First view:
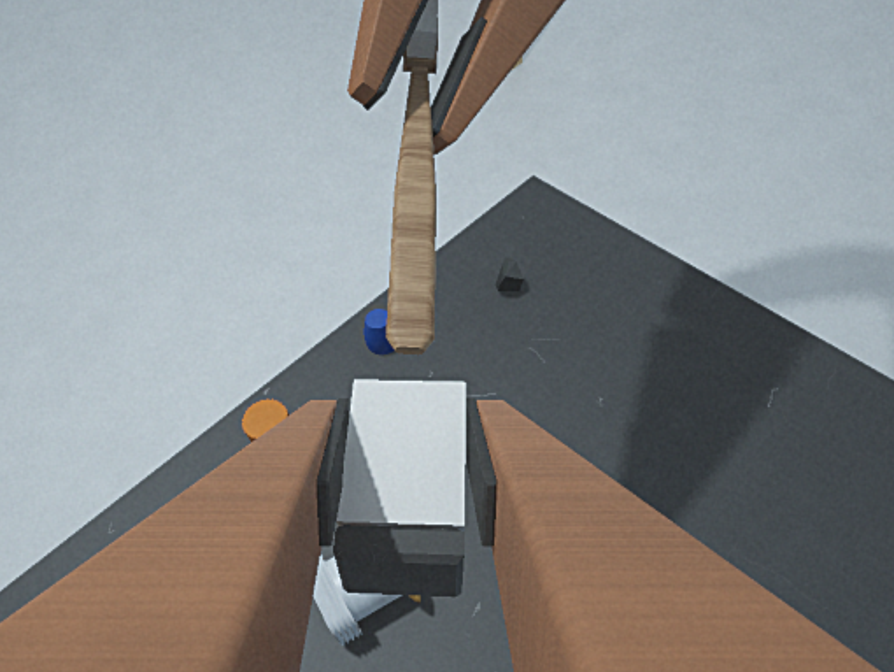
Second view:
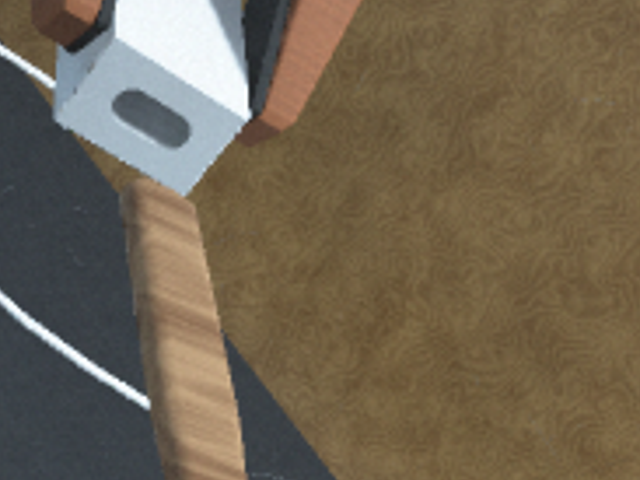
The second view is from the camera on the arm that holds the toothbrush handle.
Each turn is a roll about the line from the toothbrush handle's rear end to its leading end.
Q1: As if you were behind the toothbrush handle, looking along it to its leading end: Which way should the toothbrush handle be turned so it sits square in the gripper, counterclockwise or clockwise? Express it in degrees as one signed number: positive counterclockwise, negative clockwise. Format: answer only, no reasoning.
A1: 30
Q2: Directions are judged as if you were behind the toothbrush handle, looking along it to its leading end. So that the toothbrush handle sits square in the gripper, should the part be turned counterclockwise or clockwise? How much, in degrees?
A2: counterclockwise, 30°
